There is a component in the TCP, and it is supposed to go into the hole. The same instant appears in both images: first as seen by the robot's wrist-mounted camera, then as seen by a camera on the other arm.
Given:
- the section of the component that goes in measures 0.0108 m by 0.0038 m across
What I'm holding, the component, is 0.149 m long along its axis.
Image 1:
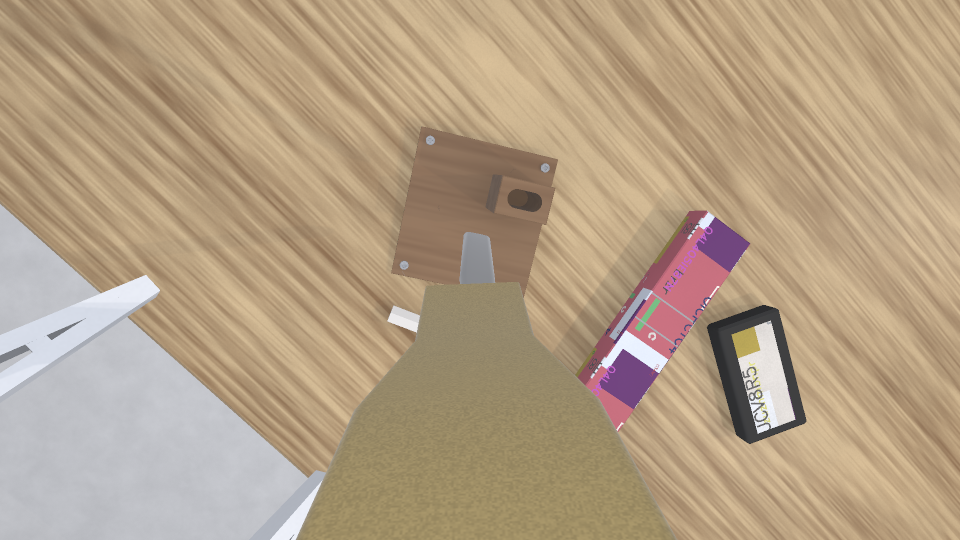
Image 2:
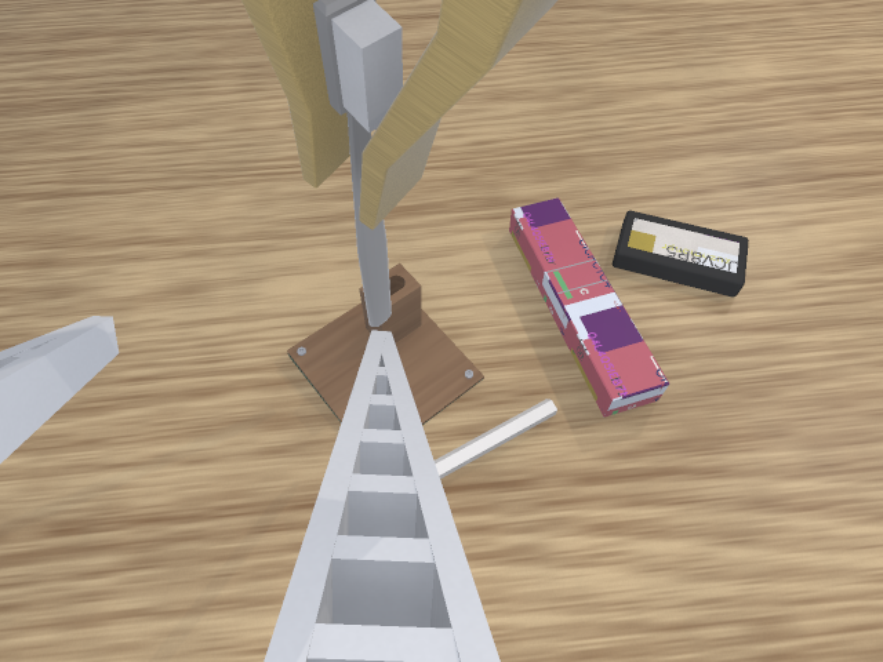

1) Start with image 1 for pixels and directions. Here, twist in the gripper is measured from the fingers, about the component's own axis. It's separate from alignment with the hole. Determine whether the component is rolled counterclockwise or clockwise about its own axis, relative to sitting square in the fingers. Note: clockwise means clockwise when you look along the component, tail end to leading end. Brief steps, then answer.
Across its leading end, its midline runs from (469, 234) to (484, 237)
Square in the fingers, that would run from (468, 236) to (484, 235)
So it's rolled about 14° clockwise
So: clockwise

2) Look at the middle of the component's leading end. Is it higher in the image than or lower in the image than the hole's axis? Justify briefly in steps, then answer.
Leading end at (476, 236), hole at (524, 200)
Gap along the axis ≈ 11.4 mm
Pushed straight in, it lands at (474, 232)
Its miss has a component of 32.0 px toward the bottom of the picture
Scale that way ≈ 2.35 px/mm
Offset = 32.0 / 2.35 = 13.6 mm
So: lower

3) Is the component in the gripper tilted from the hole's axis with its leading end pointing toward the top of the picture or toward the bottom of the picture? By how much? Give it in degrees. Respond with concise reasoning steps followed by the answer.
Leading end at (476, 236)
50 mm back along its center line: (477, 270)
If it were straight, that would be at (489, 255)
The difference has a component of 14.7 px toward the bottom of the picture
At about 3.11 px/mm, that's 14.7 / 3.11 = 4.7 mm
Its tail end leans asin(4.7 / 50) = 5° that way, so its leading end points toward the top of the picture
So: up, 5°

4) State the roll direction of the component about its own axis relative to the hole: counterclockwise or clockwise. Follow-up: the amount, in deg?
counterclockwise, 1°

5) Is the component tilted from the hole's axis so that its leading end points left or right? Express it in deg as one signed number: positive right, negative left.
5

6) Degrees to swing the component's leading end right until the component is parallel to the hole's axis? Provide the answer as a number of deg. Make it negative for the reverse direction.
-5

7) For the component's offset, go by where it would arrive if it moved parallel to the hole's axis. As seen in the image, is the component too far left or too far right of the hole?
Too far left

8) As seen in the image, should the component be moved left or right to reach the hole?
Right

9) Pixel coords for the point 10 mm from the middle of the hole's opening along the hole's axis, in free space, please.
(529, 201)

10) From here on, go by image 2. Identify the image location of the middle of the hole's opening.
(390, 286)

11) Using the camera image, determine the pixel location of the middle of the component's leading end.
(380, 321)

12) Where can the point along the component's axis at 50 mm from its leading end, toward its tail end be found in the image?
(374, 263)

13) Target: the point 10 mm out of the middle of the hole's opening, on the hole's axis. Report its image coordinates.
(389, 274)

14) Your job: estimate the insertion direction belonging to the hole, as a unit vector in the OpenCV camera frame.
[-0.03, 0.49, 0.87]

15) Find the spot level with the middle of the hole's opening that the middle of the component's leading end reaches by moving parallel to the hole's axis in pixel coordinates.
(382, 334)

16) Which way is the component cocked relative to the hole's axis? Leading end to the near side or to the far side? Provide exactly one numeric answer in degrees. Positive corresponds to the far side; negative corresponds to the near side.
7
